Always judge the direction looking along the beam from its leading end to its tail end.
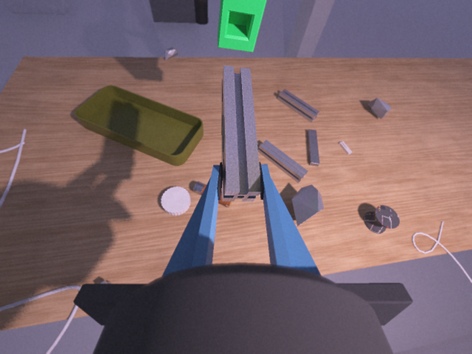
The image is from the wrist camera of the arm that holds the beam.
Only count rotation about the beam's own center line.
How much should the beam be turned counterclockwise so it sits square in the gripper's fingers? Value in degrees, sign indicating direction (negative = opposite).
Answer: -11.0

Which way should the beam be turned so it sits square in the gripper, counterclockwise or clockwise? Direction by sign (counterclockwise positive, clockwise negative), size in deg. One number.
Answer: -11.0
